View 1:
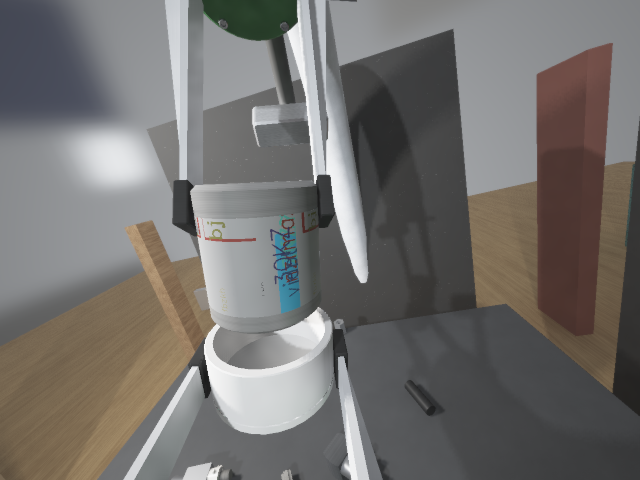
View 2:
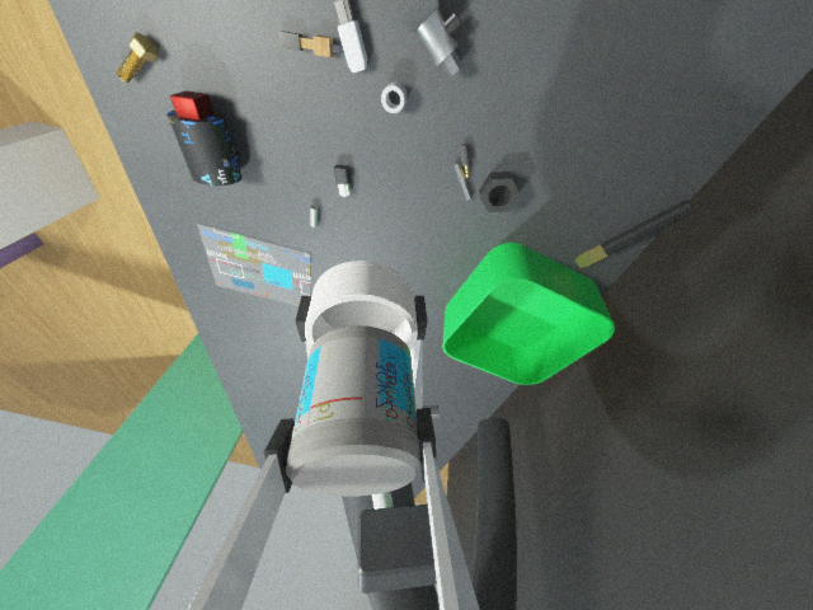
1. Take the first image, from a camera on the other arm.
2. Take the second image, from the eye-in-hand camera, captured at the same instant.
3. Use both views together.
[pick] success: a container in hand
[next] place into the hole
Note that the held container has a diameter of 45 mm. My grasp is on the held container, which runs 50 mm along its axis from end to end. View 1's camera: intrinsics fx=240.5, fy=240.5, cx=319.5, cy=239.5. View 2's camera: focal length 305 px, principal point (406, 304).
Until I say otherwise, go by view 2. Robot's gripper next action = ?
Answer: It's lined up and straight, so guide it straight in.
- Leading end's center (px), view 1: (268, 303)
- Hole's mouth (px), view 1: (271, 328)
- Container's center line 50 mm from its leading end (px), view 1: (256, 183)
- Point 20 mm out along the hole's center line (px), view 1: (267, 285)
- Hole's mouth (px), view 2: (362, 336)
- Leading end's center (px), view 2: (361, 356)
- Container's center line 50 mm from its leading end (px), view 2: (354, 477)
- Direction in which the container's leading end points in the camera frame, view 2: [-0.06, -0.69, 0.72]
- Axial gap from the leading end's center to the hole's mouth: 11.6 mm
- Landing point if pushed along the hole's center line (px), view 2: (362, 336)
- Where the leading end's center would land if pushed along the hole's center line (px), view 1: (271, 328)
